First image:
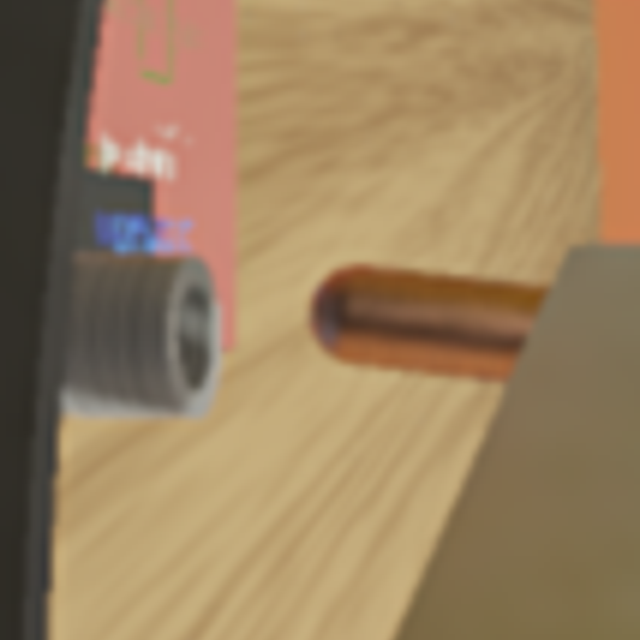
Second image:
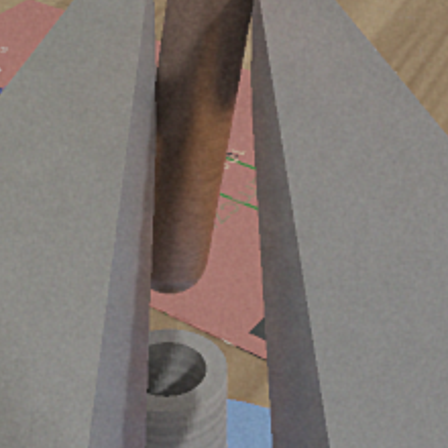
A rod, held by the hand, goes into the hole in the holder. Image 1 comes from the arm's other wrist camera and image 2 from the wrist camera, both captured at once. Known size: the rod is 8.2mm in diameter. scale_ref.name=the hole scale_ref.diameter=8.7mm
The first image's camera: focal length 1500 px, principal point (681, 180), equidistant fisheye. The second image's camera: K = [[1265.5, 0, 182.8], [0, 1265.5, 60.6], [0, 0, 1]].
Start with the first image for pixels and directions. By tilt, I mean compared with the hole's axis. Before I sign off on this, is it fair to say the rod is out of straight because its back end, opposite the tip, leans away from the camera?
Yes
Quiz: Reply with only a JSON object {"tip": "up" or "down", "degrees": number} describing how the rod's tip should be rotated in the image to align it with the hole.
{"tip": "down", "degrees": 7.1}
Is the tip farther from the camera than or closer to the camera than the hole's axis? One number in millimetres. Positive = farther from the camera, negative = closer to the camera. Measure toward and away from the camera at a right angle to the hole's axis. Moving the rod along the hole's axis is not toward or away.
3
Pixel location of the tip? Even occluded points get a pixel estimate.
(309, 308)
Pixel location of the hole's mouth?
(196, 336)
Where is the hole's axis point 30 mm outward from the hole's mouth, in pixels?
(571, 335)
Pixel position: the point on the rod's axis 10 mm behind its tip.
(432, 323)
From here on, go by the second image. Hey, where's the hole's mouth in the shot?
(167, 368)
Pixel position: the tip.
(165, 284)
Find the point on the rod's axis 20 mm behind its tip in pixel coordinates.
(189, 129)
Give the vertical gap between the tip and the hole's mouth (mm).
9
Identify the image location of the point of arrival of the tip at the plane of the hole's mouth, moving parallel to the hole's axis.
(167, 347)
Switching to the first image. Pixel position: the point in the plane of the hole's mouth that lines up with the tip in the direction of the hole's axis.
(206, 309)
